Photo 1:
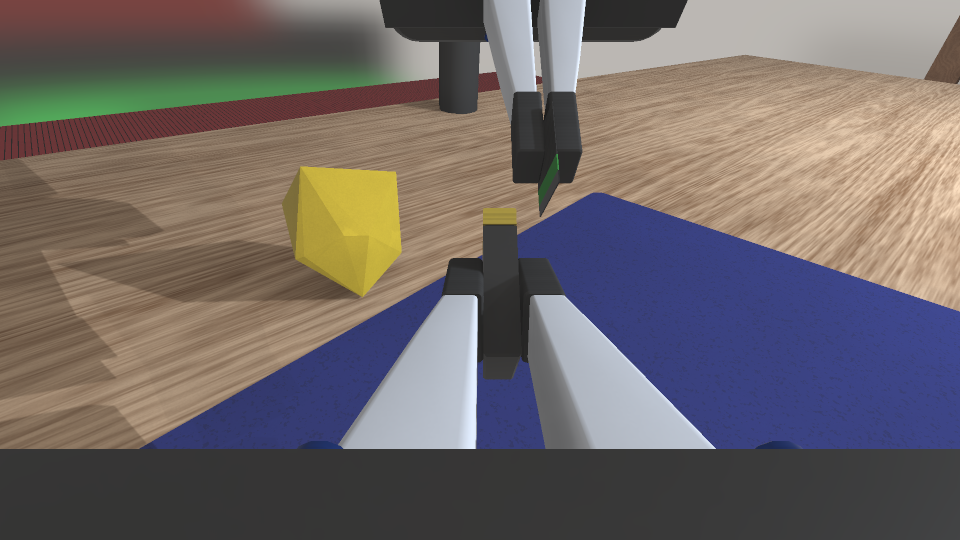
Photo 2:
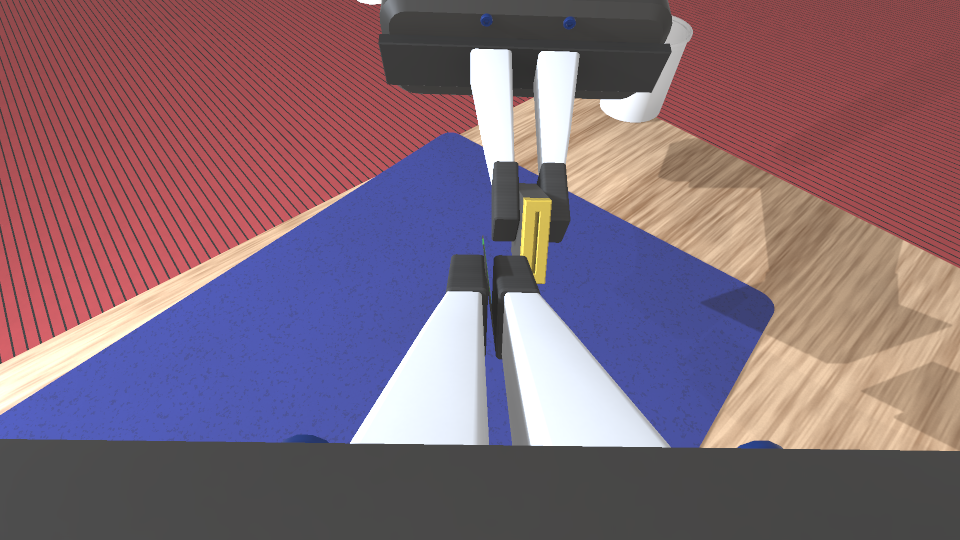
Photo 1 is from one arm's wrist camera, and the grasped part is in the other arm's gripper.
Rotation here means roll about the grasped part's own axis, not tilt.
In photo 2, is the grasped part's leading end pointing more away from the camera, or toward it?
away
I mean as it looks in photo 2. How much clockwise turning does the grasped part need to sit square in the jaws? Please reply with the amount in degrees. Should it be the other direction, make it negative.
9
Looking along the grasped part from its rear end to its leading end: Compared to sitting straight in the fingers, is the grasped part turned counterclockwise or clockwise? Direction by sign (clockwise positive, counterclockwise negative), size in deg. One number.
-9
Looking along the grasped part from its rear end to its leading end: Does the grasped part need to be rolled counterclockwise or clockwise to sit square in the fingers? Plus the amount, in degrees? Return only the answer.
clockwise, 9°
